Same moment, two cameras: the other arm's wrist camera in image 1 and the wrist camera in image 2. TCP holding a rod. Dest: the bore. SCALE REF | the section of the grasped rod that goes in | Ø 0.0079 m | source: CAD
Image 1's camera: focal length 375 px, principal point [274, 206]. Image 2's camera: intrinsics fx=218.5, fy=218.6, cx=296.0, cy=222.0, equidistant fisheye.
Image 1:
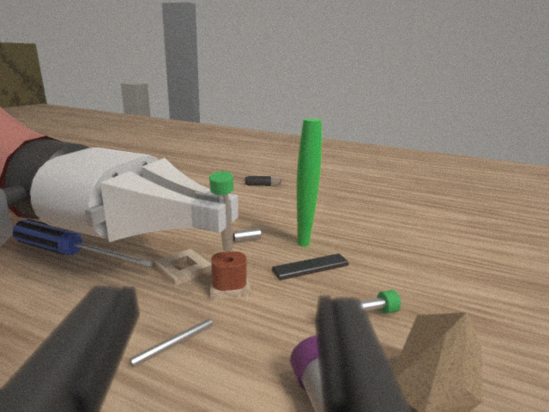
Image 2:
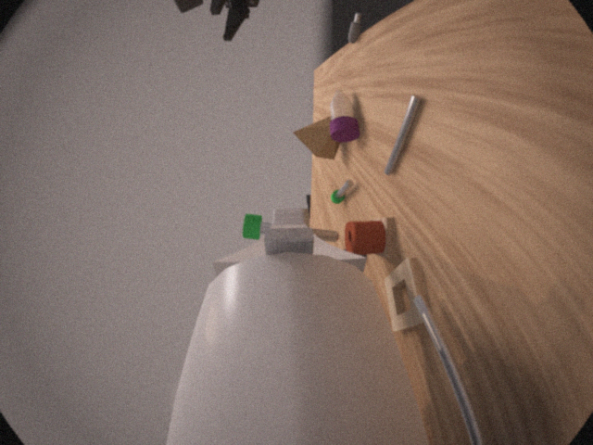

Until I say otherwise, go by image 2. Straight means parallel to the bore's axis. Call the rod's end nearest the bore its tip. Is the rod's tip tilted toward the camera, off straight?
No.
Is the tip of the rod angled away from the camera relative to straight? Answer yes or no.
yes
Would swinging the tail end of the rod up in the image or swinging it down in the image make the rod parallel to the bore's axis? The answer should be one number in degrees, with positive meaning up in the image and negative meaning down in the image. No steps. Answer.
-8
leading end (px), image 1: [227, 249]
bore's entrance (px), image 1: [228, 259]
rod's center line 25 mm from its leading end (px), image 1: [225, 223]
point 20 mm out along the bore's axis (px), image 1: [227, 236]
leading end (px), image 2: [337, 236]
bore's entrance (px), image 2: [349, 236]
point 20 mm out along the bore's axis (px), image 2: [321, 237]
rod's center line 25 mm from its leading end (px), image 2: [302, 232]
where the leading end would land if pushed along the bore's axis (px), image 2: [349, 236]
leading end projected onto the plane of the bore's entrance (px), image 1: [228, 259]
